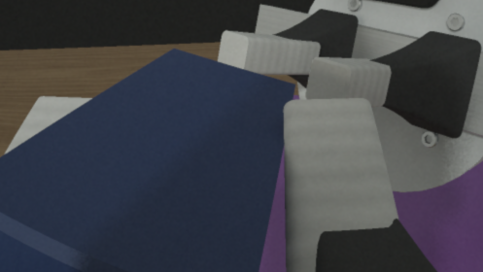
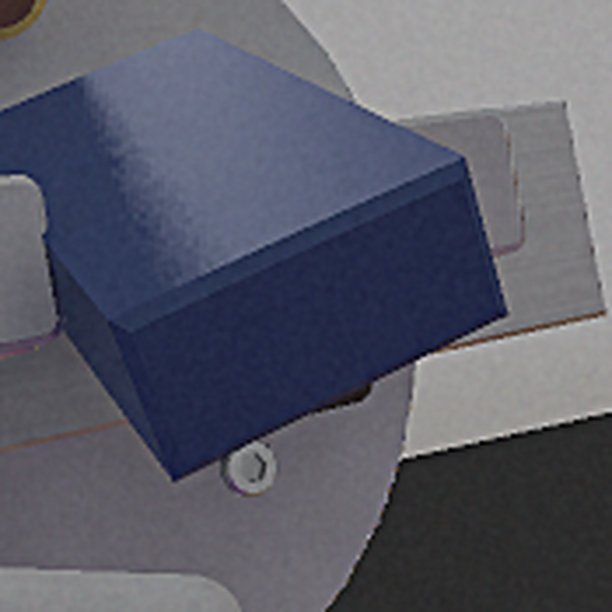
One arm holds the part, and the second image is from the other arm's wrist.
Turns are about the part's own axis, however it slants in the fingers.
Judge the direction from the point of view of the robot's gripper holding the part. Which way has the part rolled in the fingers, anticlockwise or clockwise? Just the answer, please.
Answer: clockwise
